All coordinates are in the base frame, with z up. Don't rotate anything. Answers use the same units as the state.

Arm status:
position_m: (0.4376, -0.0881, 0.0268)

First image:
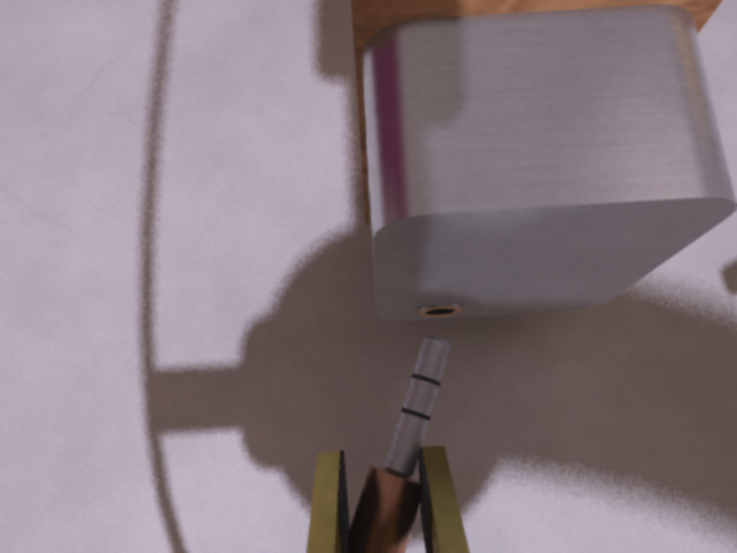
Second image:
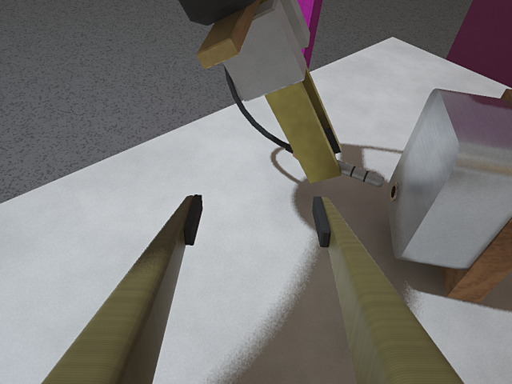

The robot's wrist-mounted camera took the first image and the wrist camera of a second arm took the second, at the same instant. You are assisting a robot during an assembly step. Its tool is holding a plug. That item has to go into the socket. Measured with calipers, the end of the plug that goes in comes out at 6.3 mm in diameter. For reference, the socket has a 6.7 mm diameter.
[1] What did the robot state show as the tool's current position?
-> (0.4376, -0.0881, 0.0268)
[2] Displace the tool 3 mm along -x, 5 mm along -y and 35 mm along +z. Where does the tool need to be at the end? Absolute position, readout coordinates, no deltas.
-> (0.4346, -0.0931, 0.0618)
